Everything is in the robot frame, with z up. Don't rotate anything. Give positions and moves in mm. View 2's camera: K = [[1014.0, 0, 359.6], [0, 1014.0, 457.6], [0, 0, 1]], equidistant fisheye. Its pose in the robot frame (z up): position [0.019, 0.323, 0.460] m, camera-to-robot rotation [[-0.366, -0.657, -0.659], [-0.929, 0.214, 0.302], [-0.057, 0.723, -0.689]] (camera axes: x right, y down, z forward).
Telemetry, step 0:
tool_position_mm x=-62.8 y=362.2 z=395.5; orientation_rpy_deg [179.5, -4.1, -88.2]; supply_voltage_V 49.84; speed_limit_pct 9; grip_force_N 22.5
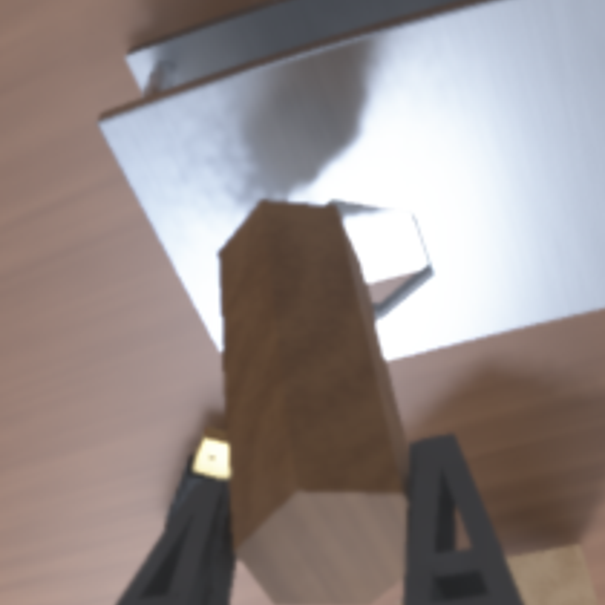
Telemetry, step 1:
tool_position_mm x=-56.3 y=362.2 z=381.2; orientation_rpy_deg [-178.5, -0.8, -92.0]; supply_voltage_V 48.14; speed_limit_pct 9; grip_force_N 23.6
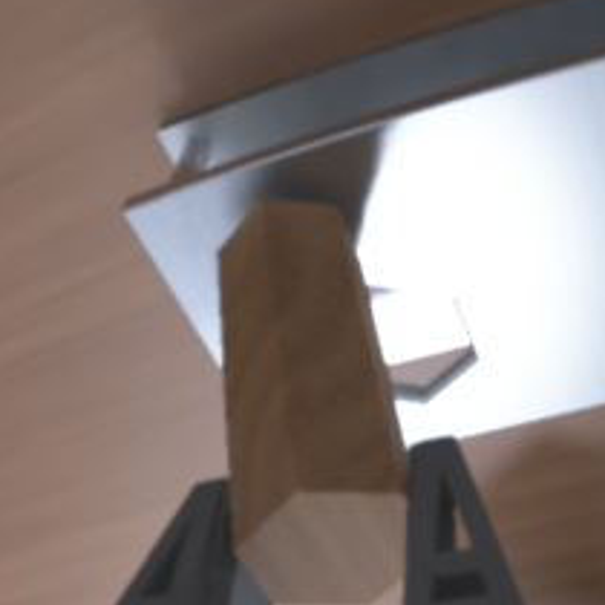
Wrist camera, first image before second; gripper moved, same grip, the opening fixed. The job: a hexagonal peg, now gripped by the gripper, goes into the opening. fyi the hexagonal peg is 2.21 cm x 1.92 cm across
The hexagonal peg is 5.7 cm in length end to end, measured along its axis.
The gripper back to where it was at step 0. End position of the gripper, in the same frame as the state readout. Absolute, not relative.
x=-62.8 y=362.2 z=395.5
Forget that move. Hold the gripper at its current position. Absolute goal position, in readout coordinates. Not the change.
x=-56.3 y=362.2 z=381.2
